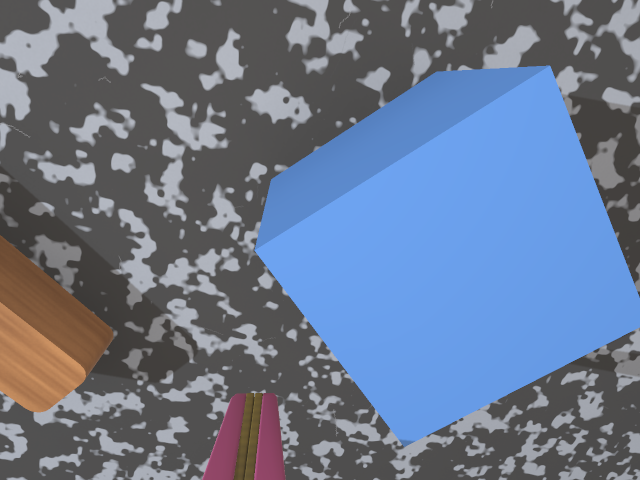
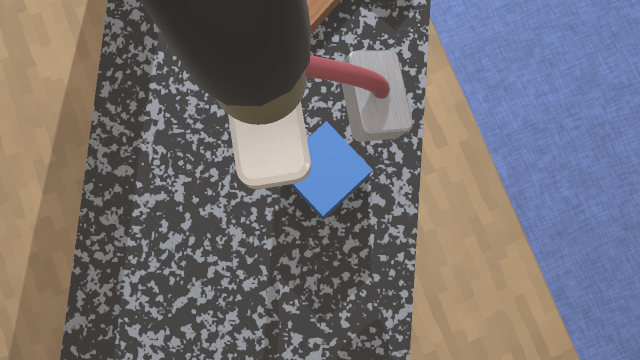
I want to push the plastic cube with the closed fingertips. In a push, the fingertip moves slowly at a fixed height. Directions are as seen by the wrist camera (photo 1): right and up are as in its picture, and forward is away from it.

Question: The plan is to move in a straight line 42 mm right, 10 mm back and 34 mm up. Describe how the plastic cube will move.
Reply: It slides along with almost no turn.
